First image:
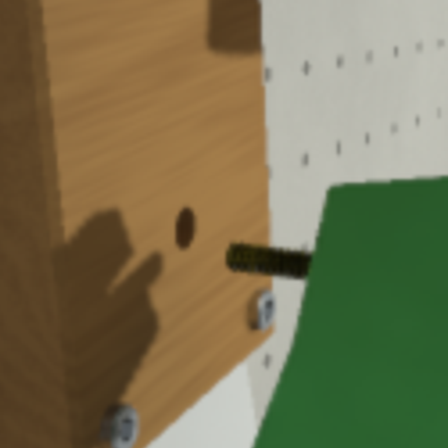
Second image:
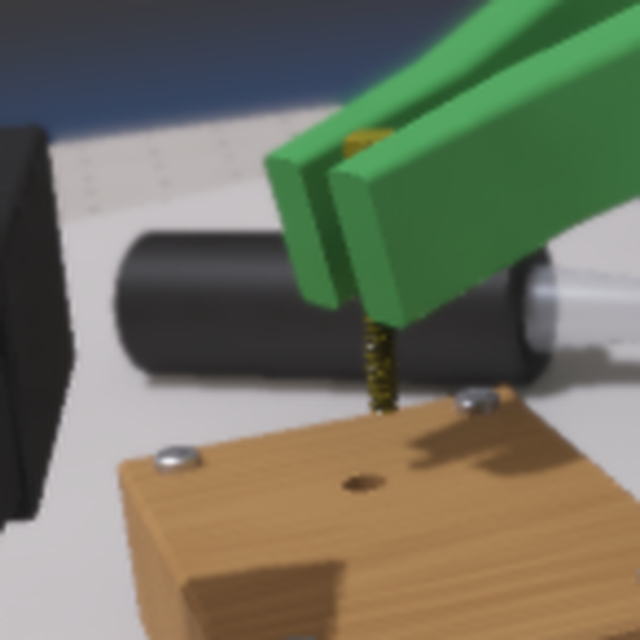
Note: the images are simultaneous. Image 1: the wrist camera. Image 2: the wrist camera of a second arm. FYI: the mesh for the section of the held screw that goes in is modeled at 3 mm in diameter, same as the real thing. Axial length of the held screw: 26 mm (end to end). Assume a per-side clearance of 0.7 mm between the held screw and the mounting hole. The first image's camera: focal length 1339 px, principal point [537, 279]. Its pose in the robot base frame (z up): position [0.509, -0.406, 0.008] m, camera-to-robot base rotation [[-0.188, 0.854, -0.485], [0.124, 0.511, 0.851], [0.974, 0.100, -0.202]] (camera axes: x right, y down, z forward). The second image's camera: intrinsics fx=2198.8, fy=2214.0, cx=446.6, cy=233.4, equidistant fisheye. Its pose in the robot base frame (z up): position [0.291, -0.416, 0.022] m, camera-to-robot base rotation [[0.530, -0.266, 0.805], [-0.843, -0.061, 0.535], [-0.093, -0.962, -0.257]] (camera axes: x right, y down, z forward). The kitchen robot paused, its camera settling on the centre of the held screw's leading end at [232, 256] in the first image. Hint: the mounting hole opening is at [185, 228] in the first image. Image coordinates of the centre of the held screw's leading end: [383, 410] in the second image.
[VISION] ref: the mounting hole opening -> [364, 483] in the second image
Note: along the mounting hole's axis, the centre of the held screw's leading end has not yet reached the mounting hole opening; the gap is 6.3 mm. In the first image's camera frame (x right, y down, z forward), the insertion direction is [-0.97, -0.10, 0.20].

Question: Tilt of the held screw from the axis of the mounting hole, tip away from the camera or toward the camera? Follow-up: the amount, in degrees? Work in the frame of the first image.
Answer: away, 3.5°
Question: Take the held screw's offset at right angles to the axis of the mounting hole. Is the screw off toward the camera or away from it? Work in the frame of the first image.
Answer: toward
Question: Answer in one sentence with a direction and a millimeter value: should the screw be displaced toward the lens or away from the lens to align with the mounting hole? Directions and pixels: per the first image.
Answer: It should be displaced 2.4 mm away from the lens.
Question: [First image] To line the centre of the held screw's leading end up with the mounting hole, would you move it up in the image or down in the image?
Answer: up
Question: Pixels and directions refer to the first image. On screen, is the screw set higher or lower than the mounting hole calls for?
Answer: lower
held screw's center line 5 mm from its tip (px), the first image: [279, 262]
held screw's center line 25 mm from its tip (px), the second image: [373, 150]
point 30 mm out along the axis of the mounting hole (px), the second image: [330, 174]
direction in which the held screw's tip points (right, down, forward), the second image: [0.03, 0.97, 0.24]
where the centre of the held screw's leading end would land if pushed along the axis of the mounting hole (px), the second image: [390, 472]
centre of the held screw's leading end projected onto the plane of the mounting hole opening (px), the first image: [171, 250]
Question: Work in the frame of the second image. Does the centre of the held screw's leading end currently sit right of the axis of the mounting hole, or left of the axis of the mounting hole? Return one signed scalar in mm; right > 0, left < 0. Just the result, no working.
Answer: 2.6
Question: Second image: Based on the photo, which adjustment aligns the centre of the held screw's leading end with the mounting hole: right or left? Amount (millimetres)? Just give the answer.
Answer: left, 2.6 mm
